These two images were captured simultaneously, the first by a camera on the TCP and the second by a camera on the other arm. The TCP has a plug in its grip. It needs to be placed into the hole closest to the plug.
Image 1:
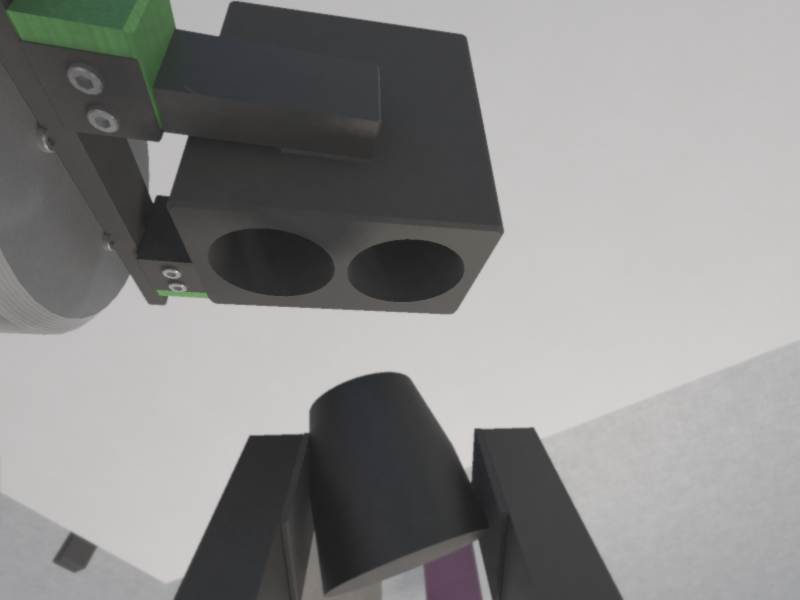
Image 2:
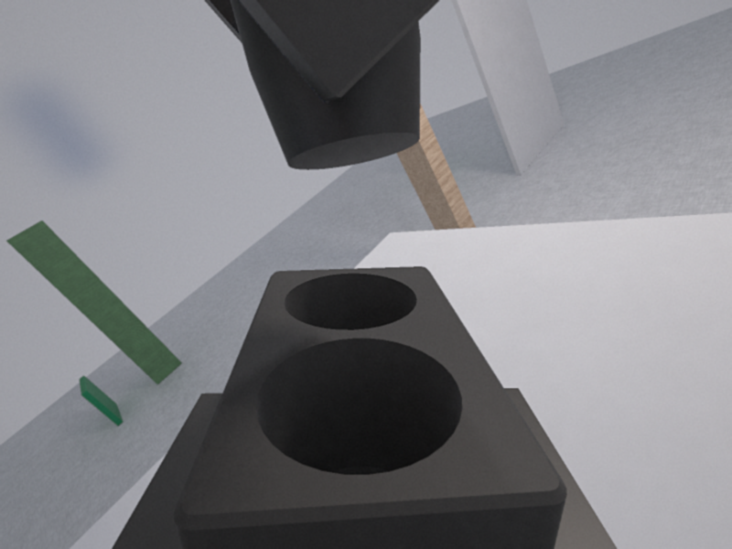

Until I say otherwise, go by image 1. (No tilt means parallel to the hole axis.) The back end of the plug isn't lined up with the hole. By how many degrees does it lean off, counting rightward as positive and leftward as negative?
+17°
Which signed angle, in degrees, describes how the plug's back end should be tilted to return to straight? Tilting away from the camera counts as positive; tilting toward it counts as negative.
+8°
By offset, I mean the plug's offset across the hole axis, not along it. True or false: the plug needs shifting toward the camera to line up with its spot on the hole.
False
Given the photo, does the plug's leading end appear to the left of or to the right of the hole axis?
left
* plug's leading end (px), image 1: (362, 400)
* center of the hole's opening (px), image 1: (405, 274)
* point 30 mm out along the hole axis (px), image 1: (411, 395)
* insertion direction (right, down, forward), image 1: [-0.03, -0.87, 0.50]
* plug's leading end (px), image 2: (353, 153)
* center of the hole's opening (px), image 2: (350, 297)
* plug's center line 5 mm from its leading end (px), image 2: (347, 123)
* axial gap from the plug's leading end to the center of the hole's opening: 30.9 mm
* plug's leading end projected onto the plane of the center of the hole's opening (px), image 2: (356, 319)
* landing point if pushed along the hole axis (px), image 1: (363, 273)
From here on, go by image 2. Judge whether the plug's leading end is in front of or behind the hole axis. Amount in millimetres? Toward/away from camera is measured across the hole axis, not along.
in front, 10.2 mm
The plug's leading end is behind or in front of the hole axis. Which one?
in front
